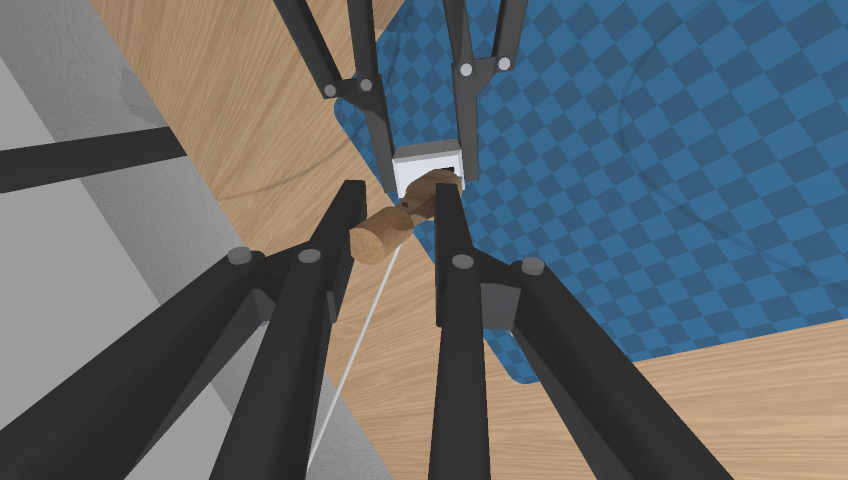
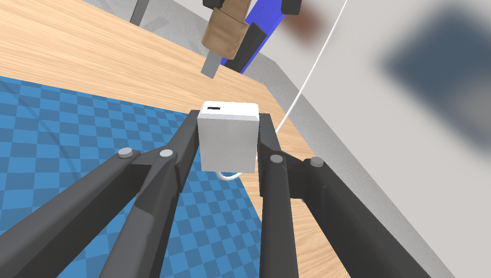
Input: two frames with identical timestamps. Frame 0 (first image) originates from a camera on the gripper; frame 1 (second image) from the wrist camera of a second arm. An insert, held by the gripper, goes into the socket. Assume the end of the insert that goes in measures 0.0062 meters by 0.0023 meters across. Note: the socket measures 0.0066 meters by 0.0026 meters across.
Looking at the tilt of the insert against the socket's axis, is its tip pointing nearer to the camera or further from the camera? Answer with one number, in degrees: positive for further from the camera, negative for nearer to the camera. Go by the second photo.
4
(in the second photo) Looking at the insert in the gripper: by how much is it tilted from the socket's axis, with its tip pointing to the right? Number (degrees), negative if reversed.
-25
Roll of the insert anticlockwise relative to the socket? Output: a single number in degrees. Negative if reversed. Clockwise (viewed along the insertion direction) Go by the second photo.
-8
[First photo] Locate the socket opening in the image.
x=446, y=170
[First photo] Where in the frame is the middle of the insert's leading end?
x=455, y=178
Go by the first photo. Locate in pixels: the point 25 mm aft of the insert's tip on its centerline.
x=428, y=198
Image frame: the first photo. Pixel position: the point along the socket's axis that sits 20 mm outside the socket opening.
x=448, y=181
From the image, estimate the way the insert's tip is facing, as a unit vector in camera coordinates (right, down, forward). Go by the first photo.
[0.44, -0.40, 0.81]
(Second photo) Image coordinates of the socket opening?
x=213, y=108
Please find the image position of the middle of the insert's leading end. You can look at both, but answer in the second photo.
x=207, y=75
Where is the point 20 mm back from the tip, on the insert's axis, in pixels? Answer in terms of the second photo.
x=224, y=33
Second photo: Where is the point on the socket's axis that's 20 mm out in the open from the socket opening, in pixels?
x=212, y=69
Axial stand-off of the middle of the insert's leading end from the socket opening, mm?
17.1 mm
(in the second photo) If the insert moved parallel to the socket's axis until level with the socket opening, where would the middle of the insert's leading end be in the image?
x=208, y=108
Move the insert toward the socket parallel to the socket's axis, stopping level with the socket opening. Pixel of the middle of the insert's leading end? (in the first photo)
x=452, y=169
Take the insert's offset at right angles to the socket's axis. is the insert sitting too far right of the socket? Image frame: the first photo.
yes
